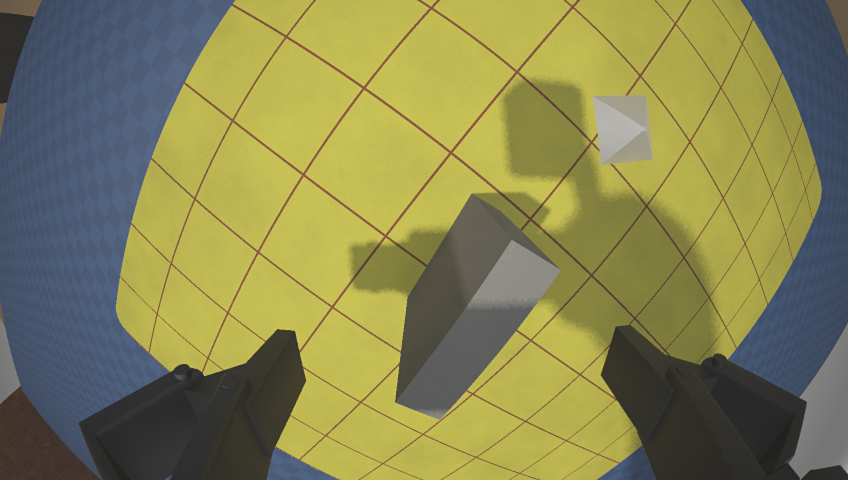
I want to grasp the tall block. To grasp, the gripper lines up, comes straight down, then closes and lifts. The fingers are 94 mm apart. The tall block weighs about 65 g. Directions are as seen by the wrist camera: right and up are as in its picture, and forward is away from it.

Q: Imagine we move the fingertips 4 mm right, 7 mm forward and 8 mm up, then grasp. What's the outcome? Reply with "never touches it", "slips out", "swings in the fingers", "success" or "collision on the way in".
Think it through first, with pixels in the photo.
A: Open fingertips: (317, 327) and (609, 322)
Their height above the table: 65 mm
Way in: clear.
The fingers overlap it by 9 mm from their tips.
Width at the pads: 28 mm
Once gripped, the pads press on it head-on.
Weight: about 65 g
Center of mass: (459, 288), 1 mm horizontally from the middle of where it's gripped
The pads can hold that.
Answer: success

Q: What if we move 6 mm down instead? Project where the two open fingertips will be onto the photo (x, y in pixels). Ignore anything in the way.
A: (302, 377) and (605, 370)

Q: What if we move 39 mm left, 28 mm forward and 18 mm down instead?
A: (243, 365) and (473, 379)

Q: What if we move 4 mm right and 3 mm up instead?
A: (313, 349) and (620, 341)
